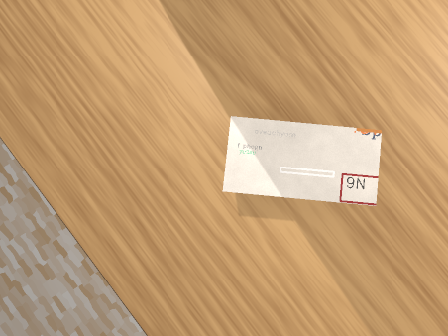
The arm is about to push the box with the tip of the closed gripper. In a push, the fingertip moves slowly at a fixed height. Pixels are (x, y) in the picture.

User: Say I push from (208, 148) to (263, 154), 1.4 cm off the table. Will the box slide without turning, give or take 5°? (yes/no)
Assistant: yes
